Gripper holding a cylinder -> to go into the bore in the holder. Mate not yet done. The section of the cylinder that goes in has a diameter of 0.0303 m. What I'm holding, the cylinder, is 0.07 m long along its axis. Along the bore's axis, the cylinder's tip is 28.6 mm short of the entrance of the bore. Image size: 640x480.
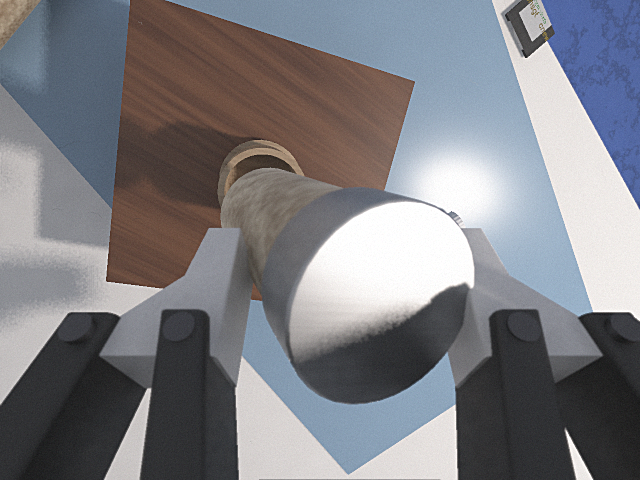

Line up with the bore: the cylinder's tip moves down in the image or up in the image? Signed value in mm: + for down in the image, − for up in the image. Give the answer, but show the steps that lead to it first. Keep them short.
Tip at (267, 214), bore at (263, 193)
Gap along the axis ≈ 28.6 mm
Pushed straight in, it lands at (264, 198)
Its miss has a component of 4.8 px down in the image
Scale that way ≈ 2.48 px/mm
Offset = 4.8 / 2.48 = 1.9 mm
Final answer: -1.9

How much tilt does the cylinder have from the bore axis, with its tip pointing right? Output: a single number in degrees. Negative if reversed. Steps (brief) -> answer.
Tip at (267, 214)
50 mm back along its center line: (334, 265)
If it were straight, that would be at (280, 274)
The difference has a component of 55.3 px right
At about 5.08 px/mm, that's 55.3 / 5.08 = 10.9 mm
Its back end leans asin(10.9 / 50) = 13° that way, so its tip points left
Final answer: -13

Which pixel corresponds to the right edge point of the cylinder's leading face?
(305, 211)

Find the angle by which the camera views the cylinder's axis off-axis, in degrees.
19

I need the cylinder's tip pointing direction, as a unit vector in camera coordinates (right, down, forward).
[-0.41, -0.27, 0.87]
